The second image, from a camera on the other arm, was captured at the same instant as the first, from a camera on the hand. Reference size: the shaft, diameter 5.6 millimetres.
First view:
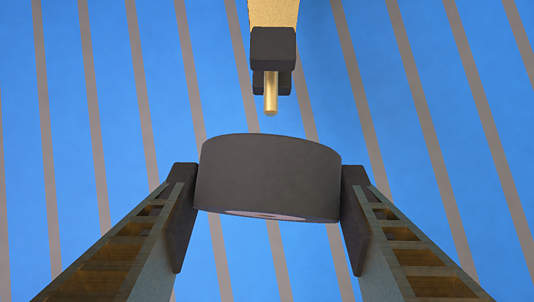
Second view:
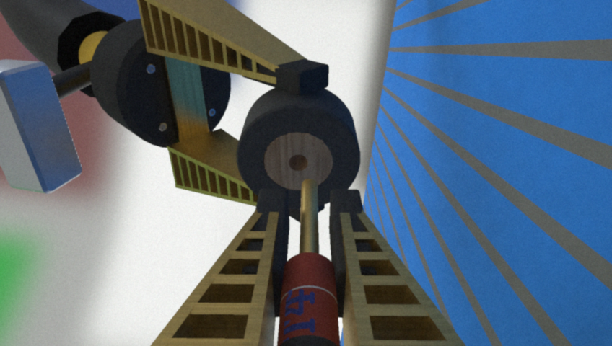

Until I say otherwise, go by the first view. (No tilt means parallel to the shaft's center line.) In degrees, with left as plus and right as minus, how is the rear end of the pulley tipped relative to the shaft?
+5°

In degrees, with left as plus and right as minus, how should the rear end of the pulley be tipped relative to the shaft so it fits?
-5°

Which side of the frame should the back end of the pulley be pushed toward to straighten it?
Right

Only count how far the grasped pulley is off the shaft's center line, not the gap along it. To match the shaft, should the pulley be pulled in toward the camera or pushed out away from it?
Pushed out
